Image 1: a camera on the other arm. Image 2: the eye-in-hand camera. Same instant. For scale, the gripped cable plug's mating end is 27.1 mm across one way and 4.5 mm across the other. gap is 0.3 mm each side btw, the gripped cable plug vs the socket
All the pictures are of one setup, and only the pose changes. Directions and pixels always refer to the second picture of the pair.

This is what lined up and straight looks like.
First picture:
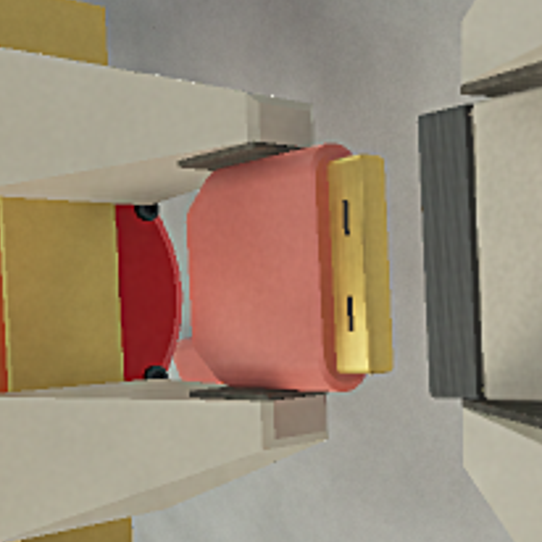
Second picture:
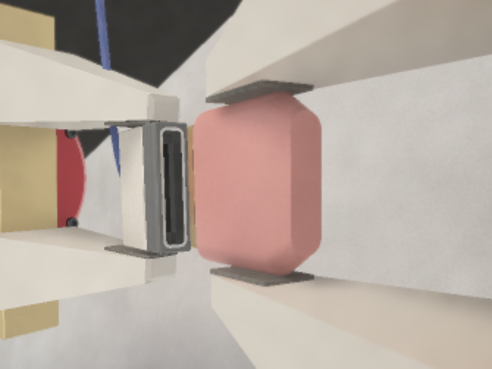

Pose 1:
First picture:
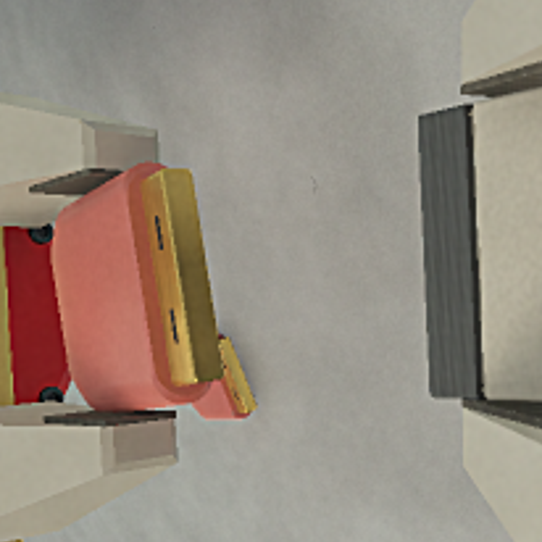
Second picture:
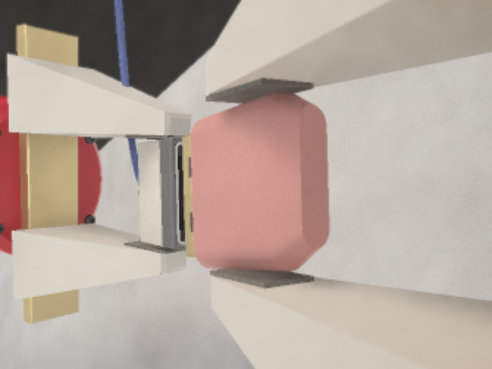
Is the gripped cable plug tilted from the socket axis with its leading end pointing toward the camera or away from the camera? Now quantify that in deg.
toward, 5°
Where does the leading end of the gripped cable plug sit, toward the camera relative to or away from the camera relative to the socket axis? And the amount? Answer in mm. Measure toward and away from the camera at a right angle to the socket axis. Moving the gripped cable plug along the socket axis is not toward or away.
toward, 15 mm
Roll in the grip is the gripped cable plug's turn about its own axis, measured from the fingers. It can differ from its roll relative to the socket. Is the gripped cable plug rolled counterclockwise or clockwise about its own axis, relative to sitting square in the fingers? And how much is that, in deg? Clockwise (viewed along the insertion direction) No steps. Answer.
clockwise, 4°
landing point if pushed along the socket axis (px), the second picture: (138, 194)
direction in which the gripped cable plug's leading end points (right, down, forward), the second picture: [-0.58, 0.01, 0.82]

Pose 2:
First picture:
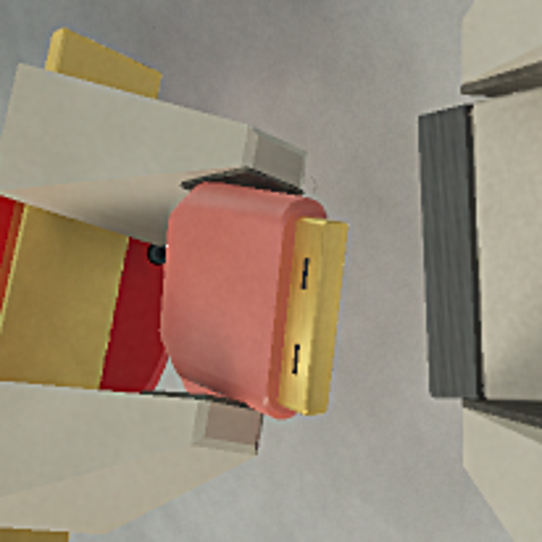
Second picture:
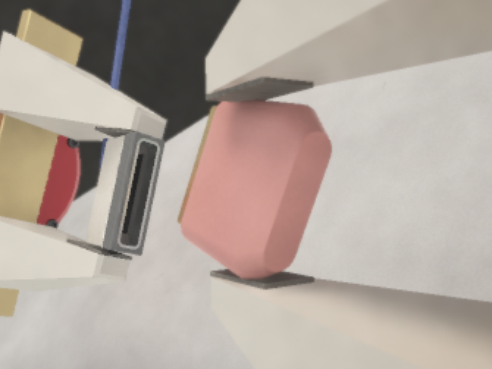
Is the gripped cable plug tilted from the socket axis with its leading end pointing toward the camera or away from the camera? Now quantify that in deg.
away, 3°
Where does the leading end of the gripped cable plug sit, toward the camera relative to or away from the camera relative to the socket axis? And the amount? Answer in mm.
away, 5 mm
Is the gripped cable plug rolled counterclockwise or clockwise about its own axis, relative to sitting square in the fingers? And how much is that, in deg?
clockwise, 15°
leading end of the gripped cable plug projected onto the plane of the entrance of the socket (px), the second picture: (156, 172)
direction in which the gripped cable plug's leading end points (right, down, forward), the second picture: [-0.43, -0.30, 0.85]

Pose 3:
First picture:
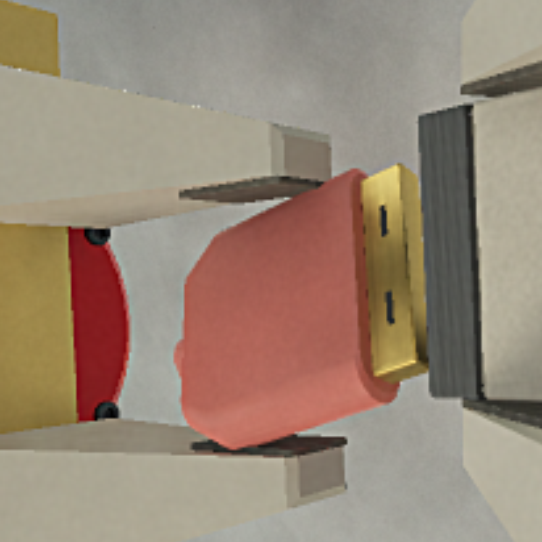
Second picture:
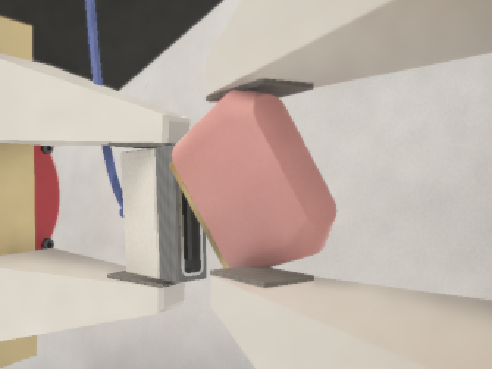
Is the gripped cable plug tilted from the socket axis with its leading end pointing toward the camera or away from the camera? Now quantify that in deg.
away, 14°
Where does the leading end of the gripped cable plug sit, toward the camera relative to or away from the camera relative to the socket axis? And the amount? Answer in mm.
0 mm
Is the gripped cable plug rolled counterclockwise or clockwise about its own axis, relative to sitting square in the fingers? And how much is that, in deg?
counterclockwise, 22°
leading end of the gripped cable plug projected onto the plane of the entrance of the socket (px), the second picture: (190, 213)
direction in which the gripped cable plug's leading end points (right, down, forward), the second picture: [-0.40, 0.18, 0.90]

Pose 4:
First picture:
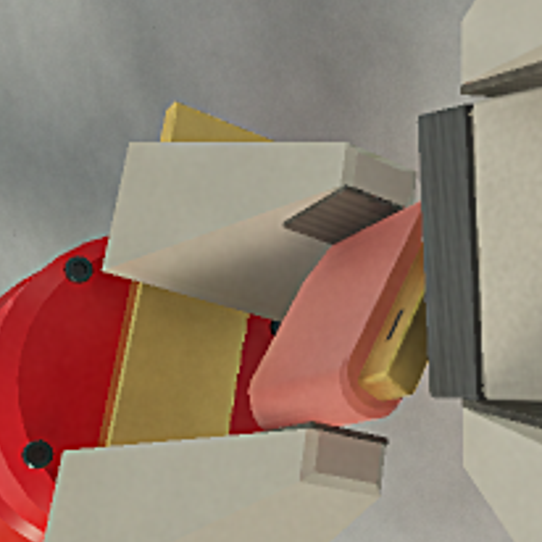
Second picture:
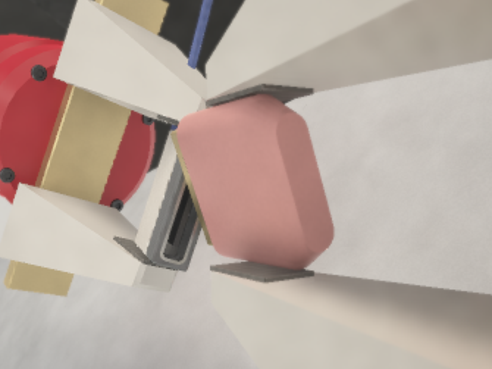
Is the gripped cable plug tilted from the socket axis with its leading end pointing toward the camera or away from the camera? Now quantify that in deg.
toward, 11°
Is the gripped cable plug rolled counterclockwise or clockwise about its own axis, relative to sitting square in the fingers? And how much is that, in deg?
counterclockwise, 20°
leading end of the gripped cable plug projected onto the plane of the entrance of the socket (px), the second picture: (195, 187)
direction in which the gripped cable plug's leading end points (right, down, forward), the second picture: [-0.50, -0.09, 0.86]
